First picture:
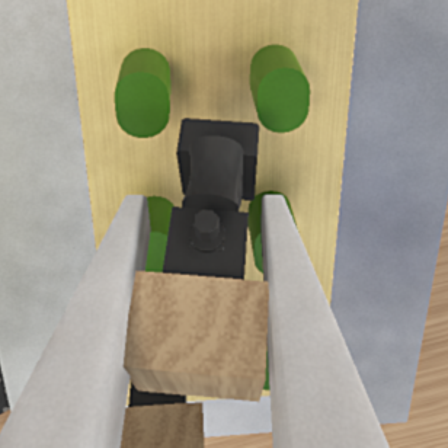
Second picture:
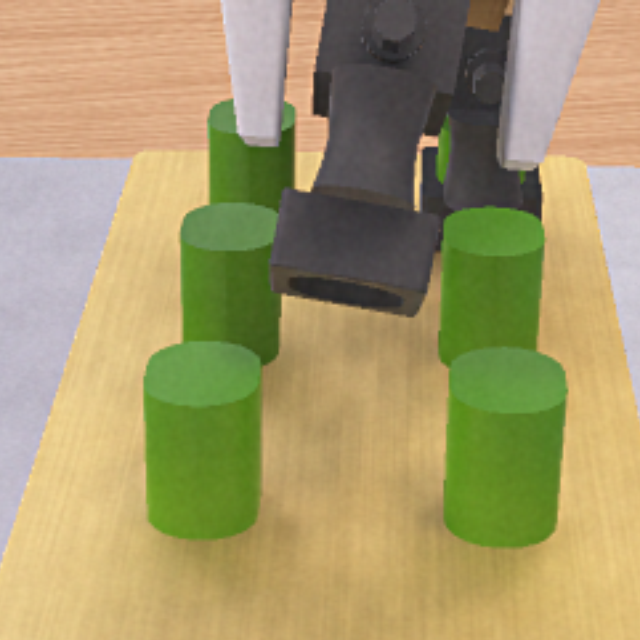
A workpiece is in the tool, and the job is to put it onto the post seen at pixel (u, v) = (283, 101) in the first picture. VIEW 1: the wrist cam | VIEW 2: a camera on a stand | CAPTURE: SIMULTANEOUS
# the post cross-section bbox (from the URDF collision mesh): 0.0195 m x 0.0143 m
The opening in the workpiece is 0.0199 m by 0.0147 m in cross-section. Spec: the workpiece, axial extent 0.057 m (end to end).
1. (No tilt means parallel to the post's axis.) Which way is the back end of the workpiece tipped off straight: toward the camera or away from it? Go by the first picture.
The back end is tipped away from the camera.

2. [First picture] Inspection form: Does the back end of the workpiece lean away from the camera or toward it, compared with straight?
The back end leans 28° away from the camera.

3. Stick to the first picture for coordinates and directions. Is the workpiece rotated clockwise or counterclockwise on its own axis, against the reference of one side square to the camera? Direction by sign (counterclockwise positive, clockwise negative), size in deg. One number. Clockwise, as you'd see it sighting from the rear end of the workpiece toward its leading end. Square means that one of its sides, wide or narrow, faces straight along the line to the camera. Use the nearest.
+4

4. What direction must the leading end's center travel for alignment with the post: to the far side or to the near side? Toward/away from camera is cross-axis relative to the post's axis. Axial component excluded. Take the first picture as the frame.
Near side

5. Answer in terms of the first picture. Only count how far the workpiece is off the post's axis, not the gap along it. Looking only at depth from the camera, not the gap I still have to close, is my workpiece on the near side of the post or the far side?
It's on the far side.
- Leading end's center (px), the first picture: x=221, y=145
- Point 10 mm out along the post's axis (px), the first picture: x=290, y=118
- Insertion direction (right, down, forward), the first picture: [-0.08, -0.40, 0.91]
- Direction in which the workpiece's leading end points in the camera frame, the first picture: [0.08, -0.81, 0.59]
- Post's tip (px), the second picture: x=202, y=372
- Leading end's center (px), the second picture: x=345, y=292
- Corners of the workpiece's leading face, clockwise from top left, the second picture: x=268, y=264, x=428, y=293, x=415, y=318, x=270, y=292
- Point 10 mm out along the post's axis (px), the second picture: x=201, y=297
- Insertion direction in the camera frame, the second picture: [0.01, 0.85, 0.52]
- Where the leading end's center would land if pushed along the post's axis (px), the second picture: x=344, y=347
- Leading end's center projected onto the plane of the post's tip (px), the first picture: x=219, y=131

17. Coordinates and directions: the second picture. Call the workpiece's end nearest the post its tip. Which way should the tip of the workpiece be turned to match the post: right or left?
Right

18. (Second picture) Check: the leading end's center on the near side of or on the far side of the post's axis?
Far side
